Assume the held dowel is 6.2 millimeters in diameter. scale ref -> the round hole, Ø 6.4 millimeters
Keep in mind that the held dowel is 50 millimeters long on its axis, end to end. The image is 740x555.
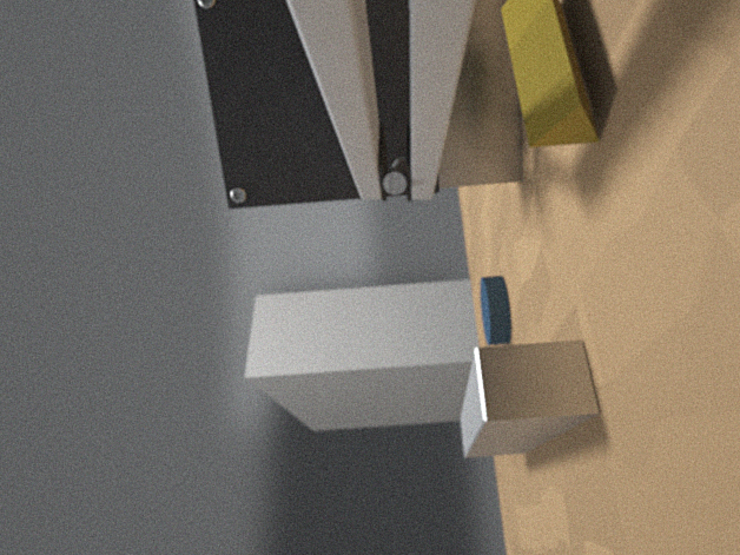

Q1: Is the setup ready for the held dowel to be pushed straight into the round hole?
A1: Yes. It's lined up and straight, so guide it straight in.
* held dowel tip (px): (401, 166)
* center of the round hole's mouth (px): (401, 164)
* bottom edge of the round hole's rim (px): (401, 172)
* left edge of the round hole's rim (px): (393, 164)
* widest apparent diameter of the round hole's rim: 16 px
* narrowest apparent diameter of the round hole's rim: 16 px
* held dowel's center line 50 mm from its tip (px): (394, 183)
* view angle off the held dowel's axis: 5°
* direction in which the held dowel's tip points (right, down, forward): [0.01, -0.22, 0.98]
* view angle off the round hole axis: 5°

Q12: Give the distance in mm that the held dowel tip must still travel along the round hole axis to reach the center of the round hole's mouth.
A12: Can't tell exactly when looking along the axis: roughly 0 to 18 mm. A side view would settle it.
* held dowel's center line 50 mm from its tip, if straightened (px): (396, 183)
